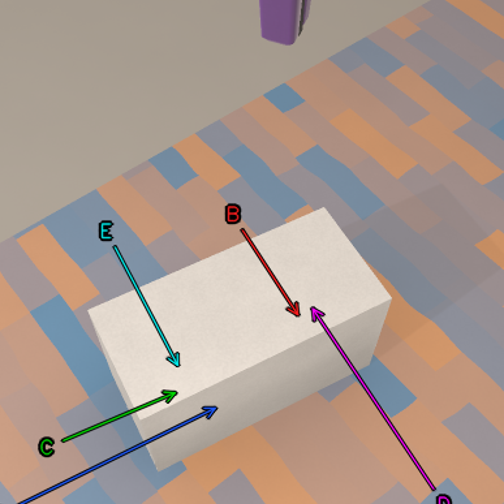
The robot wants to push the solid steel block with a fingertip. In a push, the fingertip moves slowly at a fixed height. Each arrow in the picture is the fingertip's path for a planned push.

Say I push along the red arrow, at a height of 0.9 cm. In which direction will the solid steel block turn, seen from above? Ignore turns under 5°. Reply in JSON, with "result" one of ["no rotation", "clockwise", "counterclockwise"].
{"result": "clockwise"}
